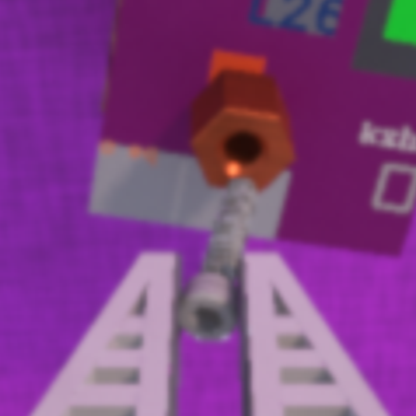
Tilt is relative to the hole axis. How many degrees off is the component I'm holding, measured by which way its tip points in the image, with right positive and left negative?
10.0°
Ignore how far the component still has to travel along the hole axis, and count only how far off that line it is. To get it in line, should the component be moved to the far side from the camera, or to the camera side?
To the camera side, 6.1 mm.
